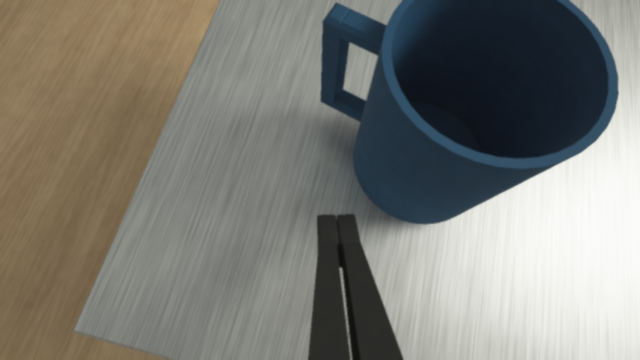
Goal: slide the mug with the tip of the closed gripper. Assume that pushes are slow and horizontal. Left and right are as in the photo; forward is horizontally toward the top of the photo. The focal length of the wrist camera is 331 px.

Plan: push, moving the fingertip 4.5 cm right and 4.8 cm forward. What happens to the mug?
It slides along with almost no turn.

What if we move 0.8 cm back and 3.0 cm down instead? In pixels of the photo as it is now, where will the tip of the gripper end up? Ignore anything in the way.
(332, 251)

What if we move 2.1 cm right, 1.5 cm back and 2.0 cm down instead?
(374, 263)
